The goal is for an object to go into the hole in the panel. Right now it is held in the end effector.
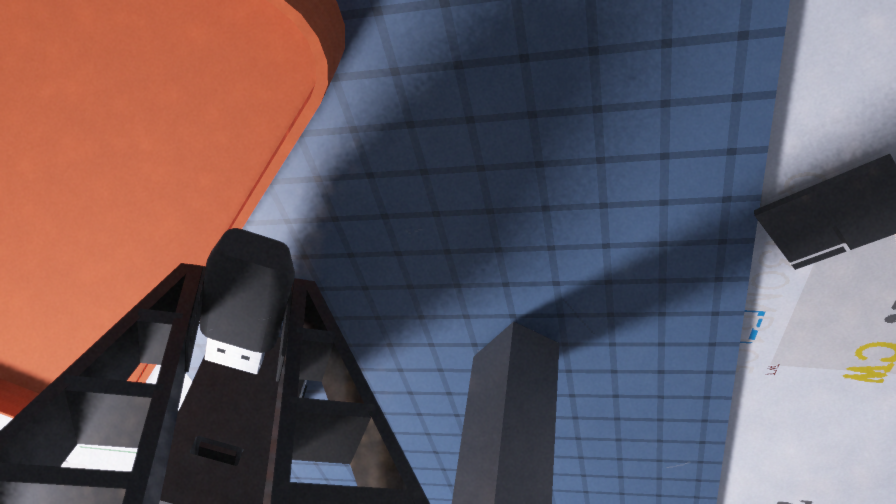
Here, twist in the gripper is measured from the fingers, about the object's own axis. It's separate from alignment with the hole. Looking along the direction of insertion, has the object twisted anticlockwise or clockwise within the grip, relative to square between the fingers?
clockwise

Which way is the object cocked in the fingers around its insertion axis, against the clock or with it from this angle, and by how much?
With the clock, 11°

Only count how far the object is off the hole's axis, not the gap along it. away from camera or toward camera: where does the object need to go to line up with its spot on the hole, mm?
toward camera, 4.5 mm

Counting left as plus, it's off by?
-0.9 mm

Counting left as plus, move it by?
0.9 mm
